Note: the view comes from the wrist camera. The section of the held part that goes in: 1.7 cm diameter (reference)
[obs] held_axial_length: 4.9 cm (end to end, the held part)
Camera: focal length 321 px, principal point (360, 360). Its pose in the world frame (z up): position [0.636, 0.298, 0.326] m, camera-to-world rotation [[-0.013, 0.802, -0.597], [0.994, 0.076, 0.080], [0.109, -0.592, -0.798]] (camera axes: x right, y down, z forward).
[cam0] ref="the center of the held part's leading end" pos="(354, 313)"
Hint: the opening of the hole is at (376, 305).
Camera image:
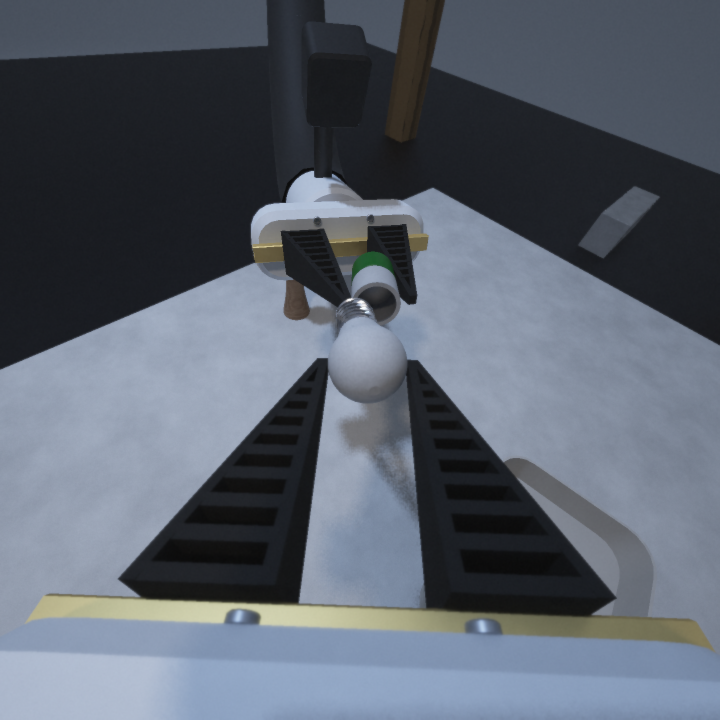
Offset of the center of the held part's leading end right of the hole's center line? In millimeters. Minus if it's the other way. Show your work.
Leading end at (354, 313), hole at (376, 305)
Gap along the axis ≈ 3.9 mm
Pushed straight in, it lands at (354, 309)
Its miss has a component of 22.3 px left
Scale that way ≈ 2.21 px/mm
Offset = 22.3 / 2.21 = 10.1 mm
So: -10.1
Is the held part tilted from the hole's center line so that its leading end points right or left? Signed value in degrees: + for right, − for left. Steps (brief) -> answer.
Leading end at (354, 313)
30 mm back along its center line: (365, 354)
If it were straight, that would be at (354, 355)
The difference has a component of 11.0 px right
At about 2.68 px/mm, that's 11.0 / 2.68 = 4.1 mm
Its rear end leans asin(4.1 / 30) = 8° that way, so its leading end points left
So: -8
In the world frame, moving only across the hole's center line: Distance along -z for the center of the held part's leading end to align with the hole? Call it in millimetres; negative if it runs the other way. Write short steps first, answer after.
Move right ≈ 10.1 mm, along [-0.04, 0.99, 0.16]
Move farther from the camera ≈ -1.4 mm, along [0.25, 0.17, -0.95]
z: 10.1 × 0.16 + -1.4 × -0.95 = 2.9 mm
So: -2.9
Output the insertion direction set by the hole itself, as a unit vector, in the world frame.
[-0.97, 0.00, -0.26]
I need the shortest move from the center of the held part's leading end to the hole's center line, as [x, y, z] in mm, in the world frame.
[-0.8, 9.7, 3.0]
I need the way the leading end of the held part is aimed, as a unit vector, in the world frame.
[-0.96, -0.14, -0.26]
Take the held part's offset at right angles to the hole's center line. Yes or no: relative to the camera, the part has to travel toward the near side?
Yes
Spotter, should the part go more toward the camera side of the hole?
Yes
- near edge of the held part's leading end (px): (352, 298)
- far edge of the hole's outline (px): (376, 322)
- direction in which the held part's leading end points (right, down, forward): [-0.15, -0.62, 0.77]
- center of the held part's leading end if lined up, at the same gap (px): (376, 309)
